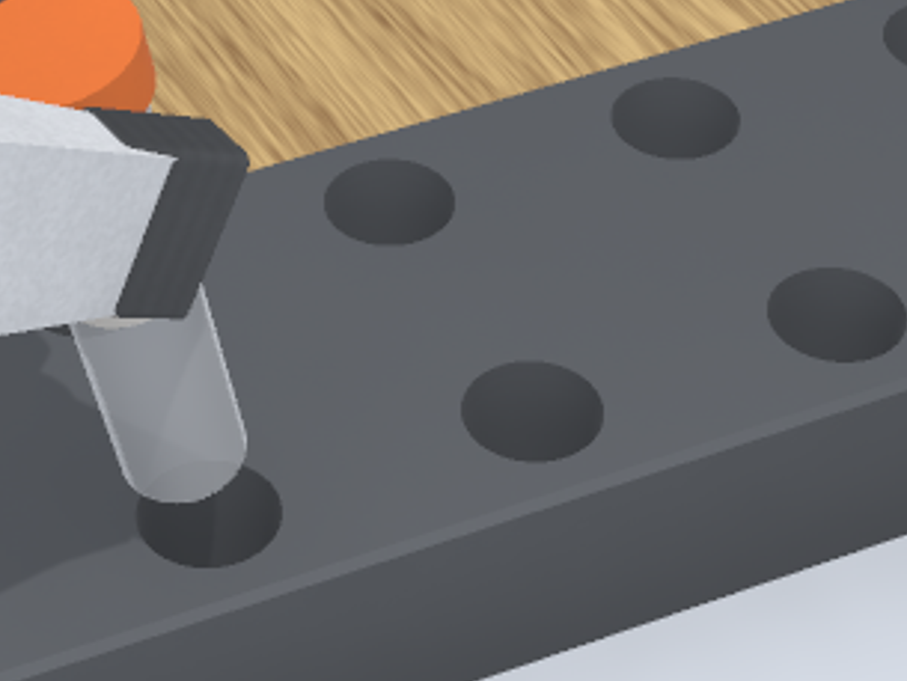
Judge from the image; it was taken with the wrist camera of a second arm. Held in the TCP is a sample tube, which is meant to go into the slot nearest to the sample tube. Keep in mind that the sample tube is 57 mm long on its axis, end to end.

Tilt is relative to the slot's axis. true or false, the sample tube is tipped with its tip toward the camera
false
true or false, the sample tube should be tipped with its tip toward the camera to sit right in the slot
true
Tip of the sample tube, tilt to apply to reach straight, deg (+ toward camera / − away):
4°
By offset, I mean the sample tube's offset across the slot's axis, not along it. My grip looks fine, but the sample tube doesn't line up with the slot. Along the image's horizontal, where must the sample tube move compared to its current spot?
To the right of it.
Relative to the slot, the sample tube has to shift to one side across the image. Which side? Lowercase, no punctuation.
right
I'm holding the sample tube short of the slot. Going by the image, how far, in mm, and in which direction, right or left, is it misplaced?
2 mm, left
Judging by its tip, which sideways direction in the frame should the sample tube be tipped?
Left
